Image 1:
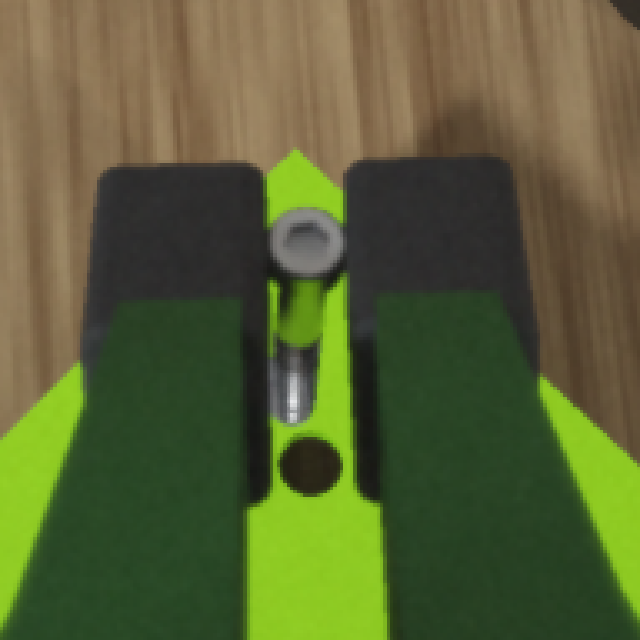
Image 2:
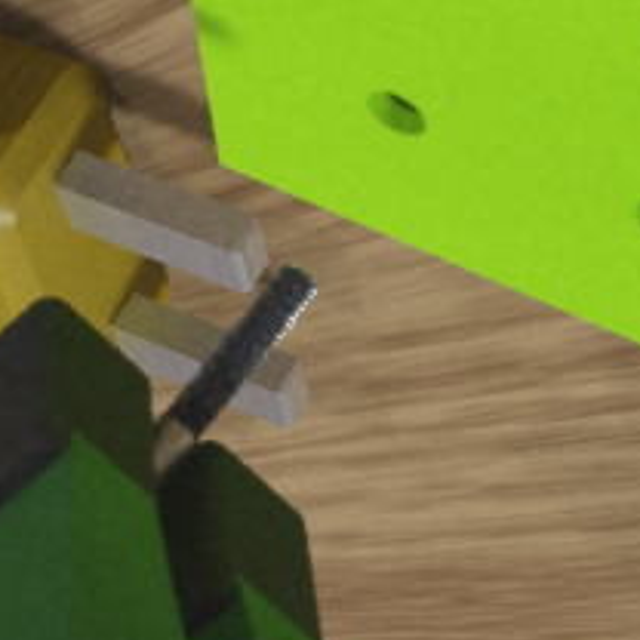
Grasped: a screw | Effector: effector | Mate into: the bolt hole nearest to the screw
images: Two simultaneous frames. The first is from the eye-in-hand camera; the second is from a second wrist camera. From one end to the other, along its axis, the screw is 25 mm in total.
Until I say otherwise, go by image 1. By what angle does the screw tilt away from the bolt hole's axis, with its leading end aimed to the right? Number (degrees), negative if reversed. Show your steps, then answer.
Leading end at [291, 405]
20 mm back along its center line: [303, 276]
If it were straight, that would be at [287, 327]
The difference has a component of 16.6 px to the right
At about 17.43 px/mm, that's 16.6 / 17.43 = 1.0 mm
Its rear end leans asin(1.0 / 20) = 3° that way, so its leading end points to the left
Answer: -3
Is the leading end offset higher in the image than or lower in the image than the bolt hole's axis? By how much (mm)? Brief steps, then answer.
Leading end at [291, 405], bolt hole at [310, 463]
Gap along the axis ≈ 13.2 mm
Pushed straight in, it lands at [294, 448]
Its miss has a component of 15.0 px toward the top of the picture
Scale that way ≈ 14.71 px/mm
Offset = 15.0 / 14.71 = 1.0 mm
Answer: higher, 1.0 mm
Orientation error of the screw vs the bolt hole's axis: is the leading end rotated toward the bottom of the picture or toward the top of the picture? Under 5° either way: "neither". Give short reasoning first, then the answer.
Leading end at [291, 405]
20 mm back along its center line: [303, 276]
If it were straight, that would be at [287, 327]
The difference has a component of 51.4 px toward the top of the picture
At about 17.01 px/mm, that's 51.4 / 17.01 = 3.0 mm
Its rear end leans asin(3.0 / 20) = 9° that way, so its leading end points toward the bottom of the picture
Answer: down
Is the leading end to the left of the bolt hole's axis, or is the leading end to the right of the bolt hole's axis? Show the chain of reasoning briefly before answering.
Leading end at [291, 405], bolt hole at [310, 463]
Gap along the axis ≈ 13.2 mm
Pushed straight in, it lands at [294, 448]
Its miss has a component of 16.0 px to the left
Scale that way ≈ 14.76 px/mm
Offset = 16.0 / 14.76 = 1.1 mm
Answer: left
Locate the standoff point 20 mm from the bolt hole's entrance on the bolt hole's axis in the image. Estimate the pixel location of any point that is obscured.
[308, 396]
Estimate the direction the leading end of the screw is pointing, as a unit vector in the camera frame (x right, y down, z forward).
[-0.02, 0.52, 0.86]
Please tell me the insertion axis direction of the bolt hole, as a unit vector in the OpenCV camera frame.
[0.02, 0.38, 0.92]
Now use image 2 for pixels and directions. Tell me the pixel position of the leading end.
[302, 276]
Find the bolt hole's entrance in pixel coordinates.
[395, 113]
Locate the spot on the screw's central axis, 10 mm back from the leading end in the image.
[208, 392]
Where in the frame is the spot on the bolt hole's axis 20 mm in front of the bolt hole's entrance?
[247, 346]
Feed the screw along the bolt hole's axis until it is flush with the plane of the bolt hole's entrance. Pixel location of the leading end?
[397, 126]
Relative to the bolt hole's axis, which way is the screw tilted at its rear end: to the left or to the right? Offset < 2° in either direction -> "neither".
left
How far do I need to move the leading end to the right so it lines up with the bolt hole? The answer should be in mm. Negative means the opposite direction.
-0.5
